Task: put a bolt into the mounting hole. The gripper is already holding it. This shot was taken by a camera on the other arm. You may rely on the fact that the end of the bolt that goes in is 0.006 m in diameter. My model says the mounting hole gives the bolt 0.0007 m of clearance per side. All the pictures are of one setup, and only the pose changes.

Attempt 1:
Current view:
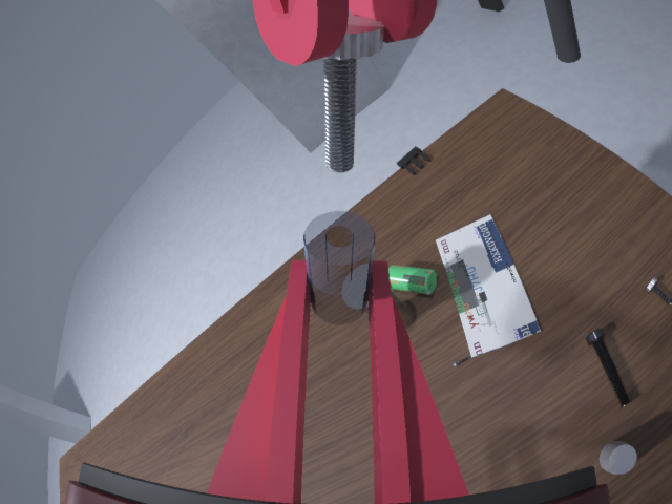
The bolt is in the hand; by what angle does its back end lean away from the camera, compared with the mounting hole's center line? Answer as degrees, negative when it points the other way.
0.0
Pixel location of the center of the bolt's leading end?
(339, 165)

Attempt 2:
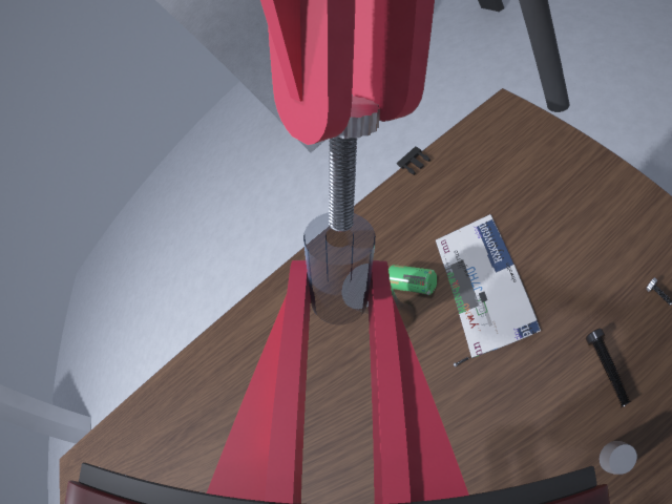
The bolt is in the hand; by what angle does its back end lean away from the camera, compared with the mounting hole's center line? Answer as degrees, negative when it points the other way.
8.4
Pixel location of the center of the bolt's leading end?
(341, 224)

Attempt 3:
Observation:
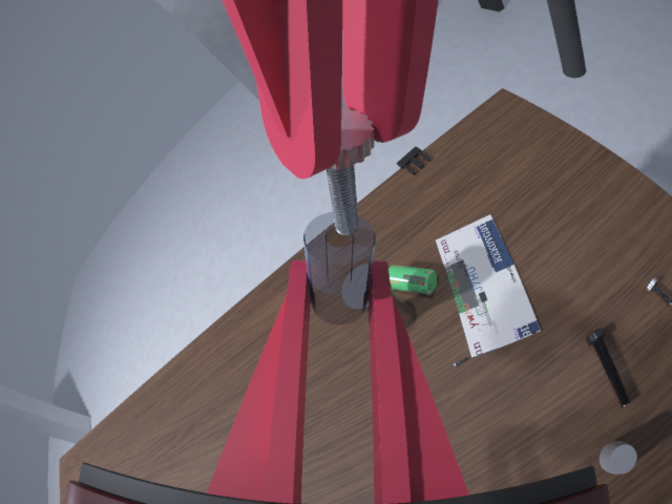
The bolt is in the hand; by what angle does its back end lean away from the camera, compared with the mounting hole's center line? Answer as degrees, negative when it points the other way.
-5.2
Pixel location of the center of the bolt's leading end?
(347, 226)

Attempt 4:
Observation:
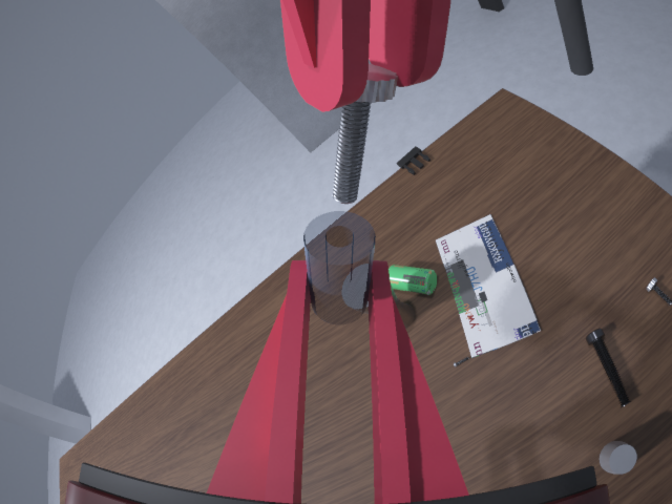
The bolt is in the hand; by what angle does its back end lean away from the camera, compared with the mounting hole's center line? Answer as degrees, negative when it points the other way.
7.2
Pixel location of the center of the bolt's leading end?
(344, 197)
